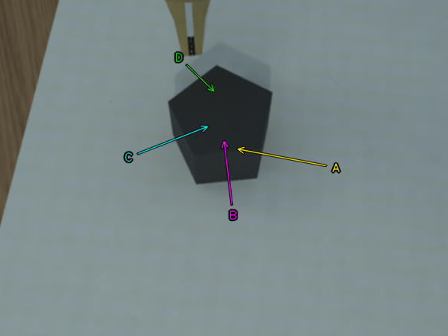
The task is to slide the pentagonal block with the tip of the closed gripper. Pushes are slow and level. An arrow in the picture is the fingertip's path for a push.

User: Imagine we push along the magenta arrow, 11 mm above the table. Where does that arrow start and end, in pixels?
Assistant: From (231, 204) to (224, 141)

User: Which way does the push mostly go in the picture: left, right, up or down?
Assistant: up

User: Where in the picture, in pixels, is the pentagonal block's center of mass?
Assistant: (222, 128)

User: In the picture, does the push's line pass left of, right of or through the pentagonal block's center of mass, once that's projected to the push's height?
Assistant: Through it

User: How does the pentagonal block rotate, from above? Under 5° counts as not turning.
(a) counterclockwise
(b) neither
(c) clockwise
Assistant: b
